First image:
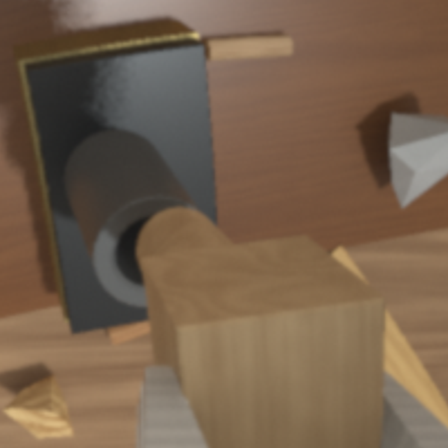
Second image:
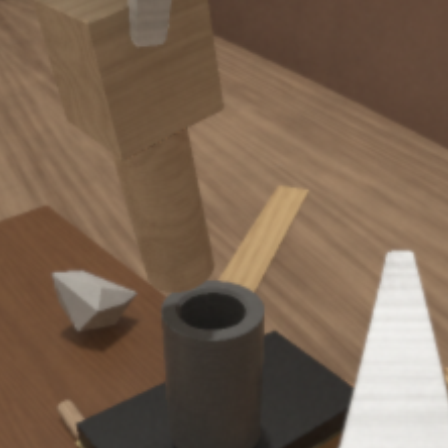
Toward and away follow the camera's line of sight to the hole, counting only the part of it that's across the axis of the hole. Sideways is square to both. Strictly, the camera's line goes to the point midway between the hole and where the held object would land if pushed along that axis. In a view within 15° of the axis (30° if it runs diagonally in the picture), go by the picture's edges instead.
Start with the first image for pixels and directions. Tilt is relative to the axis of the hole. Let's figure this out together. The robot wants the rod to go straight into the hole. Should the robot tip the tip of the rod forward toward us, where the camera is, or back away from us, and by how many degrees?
Forward toward us, 14 degrees.
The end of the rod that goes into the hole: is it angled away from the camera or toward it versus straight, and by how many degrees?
Away from the camera, 14°
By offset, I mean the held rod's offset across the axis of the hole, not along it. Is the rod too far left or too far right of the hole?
right
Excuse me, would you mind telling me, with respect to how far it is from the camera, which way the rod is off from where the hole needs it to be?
Too near the camera
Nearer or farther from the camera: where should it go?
farther
